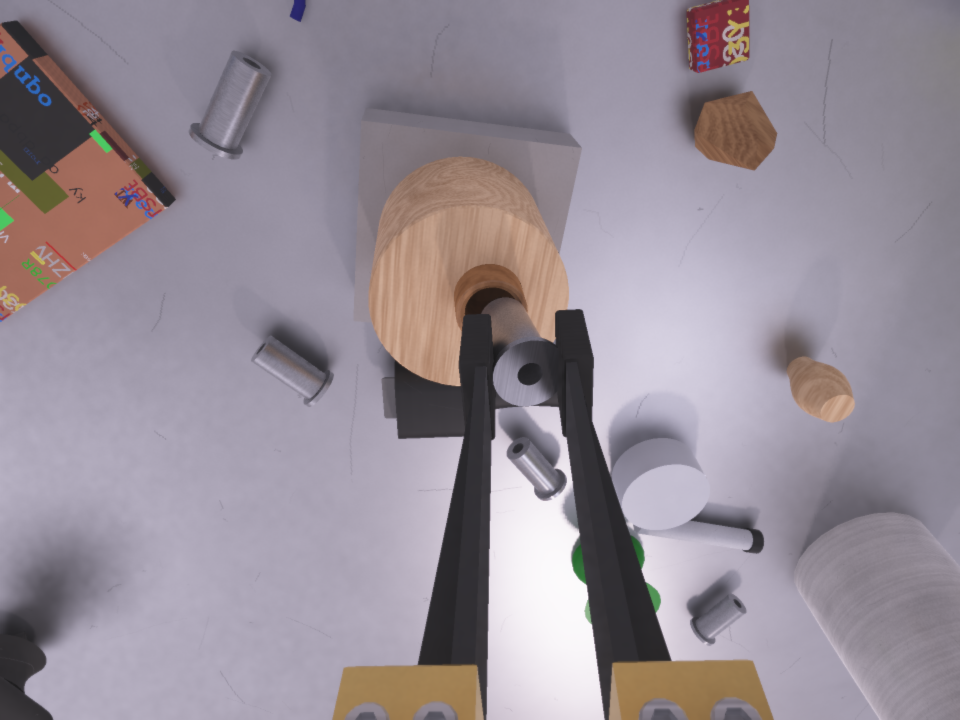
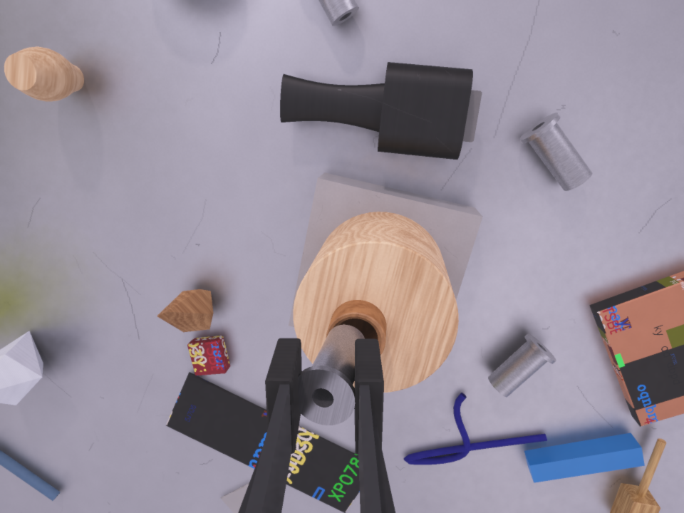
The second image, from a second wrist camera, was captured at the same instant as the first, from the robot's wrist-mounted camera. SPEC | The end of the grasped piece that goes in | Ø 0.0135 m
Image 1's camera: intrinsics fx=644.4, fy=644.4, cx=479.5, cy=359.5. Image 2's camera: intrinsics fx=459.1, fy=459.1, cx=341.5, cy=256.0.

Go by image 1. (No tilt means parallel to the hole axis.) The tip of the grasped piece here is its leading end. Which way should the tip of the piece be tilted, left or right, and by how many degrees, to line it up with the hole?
Right, 6 degrees
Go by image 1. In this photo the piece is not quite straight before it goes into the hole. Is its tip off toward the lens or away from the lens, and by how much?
Away from the lens, 2°
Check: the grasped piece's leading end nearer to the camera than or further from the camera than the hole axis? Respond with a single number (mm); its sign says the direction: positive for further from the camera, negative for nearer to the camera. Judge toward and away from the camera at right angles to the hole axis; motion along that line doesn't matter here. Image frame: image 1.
+0.9
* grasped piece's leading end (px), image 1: [503, 319]
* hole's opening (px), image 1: [491, 313]
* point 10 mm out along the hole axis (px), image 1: [495, 331]
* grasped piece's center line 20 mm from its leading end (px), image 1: [519, 353]
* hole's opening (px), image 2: [355, 340]
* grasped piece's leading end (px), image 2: [346, 342]
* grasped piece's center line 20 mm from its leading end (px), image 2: [332, 375]
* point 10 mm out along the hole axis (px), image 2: [352, 354]
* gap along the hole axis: 3.0 mm
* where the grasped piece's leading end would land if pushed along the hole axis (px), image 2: [347, 338]
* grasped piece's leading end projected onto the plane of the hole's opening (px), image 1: [502, 314]
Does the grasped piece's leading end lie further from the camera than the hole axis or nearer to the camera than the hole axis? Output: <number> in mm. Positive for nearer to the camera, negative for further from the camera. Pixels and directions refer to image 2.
+0.1
